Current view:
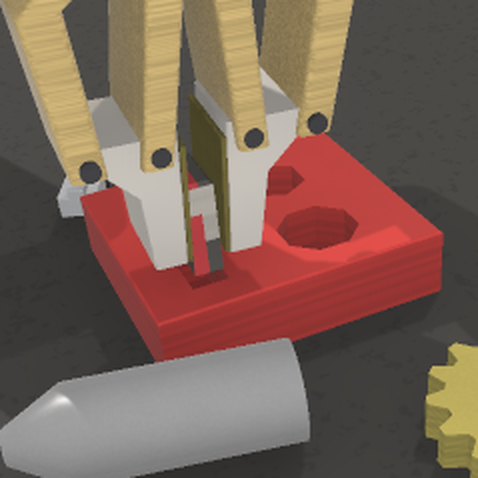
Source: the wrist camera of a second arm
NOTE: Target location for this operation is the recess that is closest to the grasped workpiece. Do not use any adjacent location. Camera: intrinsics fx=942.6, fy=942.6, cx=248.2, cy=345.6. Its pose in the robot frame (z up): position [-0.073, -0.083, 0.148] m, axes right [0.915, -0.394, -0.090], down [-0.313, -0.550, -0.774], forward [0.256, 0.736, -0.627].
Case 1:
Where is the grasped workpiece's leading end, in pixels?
(199,258)

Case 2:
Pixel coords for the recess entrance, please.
(197,264)

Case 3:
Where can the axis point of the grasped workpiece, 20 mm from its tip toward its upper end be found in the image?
(188,187)

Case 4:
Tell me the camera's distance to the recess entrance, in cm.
23.5 cm

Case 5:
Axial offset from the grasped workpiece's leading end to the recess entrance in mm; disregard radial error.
1.2 mm

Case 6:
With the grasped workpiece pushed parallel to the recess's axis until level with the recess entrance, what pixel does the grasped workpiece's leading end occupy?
(199,262)

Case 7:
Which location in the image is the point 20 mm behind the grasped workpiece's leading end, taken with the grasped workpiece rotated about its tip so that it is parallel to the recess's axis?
(188,187)

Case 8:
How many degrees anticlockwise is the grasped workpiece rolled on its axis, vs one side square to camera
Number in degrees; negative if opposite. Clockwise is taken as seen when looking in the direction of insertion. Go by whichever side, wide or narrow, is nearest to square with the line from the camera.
14

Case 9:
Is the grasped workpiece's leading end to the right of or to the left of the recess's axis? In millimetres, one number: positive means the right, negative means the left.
0.6

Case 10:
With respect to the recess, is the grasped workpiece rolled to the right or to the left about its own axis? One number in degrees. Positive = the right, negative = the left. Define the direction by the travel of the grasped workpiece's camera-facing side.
-2

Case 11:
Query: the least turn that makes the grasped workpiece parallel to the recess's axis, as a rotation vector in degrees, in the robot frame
[0, 0, 0]

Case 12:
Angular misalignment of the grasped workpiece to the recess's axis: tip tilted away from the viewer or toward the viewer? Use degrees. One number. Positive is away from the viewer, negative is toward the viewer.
0

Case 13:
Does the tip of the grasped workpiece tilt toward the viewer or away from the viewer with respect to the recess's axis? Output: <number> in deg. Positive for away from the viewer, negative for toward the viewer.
0

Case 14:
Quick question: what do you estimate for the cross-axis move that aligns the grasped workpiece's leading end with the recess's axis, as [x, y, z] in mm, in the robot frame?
[-0.9, -0.7, 0.0]

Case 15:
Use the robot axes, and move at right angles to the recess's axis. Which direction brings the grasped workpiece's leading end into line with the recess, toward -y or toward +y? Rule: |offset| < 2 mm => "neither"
neither

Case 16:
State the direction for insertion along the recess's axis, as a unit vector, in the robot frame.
[0.00, 0.00, -1.00]
